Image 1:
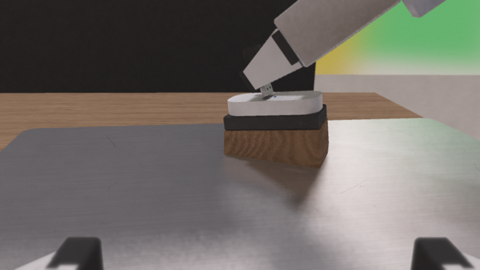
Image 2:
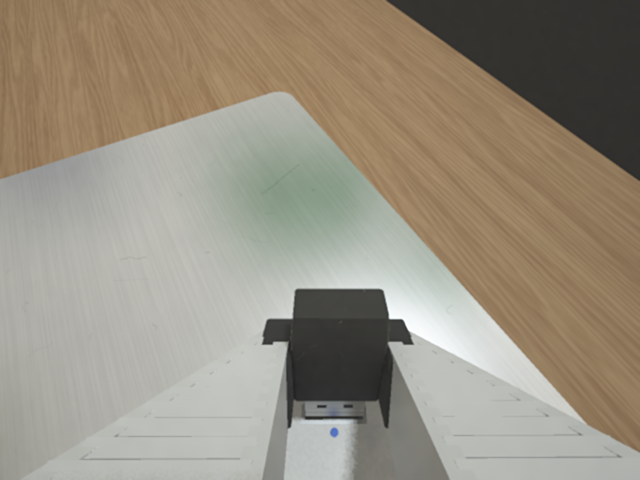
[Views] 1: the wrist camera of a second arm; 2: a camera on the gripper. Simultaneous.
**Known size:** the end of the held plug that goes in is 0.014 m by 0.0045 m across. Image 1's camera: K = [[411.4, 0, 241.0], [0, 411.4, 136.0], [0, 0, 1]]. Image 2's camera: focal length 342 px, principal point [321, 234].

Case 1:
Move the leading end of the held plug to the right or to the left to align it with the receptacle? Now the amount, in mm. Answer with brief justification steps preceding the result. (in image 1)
Tip at [267, 94], receptacle at [268, 97]
Gap along the axis ≈ 1.8 mm
Pushed straight in, it lands at [268, 97]
Its miss has a component of 0.1 px to the right
Scale that way ≈ 1.41 px/mm
Offset = 0.1 / 1.41 = 0.1 mm
Answer: left, 0.1 mm
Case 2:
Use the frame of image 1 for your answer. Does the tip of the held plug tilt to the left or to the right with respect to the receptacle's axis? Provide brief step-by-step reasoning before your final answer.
Tip at [267, 94]
30 mm back along its center line: [254, 54]
If it were straight, that would be at [264, 52]
The difference has a component of 10.3 px to the left
At about 1.45 px/mm, that's 10.3 / 1.45 = 7.1 mm
Its rear end leans asin(7.1 / 30) = 14° that way, so its tip points to the right
Answer: right
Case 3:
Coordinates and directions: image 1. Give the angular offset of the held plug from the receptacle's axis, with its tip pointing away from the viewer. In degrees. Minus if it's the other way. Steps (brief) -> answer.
If it were straight, the held plug would be seen about 80° from end-on
It's seen about 85° from end-on
Its rear end leans 85 - 80 = 5° away from the viewer, so its tip points toward the viewer
Answer: -5
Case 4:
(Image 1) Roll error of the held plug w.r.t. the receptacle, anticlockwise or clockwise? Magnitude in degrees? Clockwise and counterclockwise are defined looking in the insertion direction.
0 degrees
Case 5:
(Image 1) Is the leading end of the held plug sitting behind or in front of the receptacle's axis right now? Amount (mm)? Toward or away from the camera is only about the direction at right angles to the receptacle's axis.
0.0 mm
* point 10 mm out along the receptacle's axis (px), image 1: [266, 83]
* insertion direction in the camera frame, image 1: [0.11, 0.96, 0.27]
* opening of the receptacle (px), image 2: [333, 409]
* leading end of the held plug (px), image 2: [334, 407]
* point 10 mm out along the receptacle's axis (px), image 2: [335, 396]
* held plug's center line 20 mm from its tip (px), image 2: [337, 354]
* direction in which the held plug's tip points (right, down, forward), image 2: [-0.01, 0.84, 0.55]
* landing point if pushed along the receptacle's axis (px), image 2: [333, 409]
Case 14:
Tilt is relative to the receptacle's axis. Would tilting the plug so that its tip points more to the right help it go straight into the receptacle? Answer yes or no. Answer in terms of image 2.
no
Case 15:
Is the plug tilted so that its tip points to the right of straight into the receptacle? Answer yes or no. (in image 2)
yes
